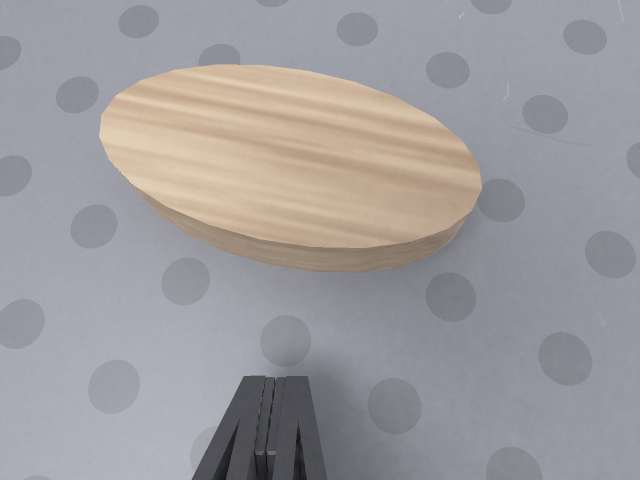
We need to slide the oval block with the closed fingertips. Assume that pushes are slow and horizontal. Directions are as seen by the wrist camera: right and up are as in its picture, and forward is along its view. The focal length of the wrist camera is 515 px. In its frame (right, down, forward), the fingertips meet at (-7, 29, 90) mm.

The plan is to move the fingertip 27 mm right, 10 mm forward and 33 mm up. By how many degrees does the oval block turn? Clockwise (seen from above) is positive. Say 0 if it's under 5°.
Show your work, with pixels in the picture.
The push goes from (278, 404) to (418, 218).
In the picture, it goes mostly up.
The center of mass is at (288, 169).
The push's line passes right of the center of mass.
Pushing up, right of the center of mass, turns it counterclockwise.
Answer: -21
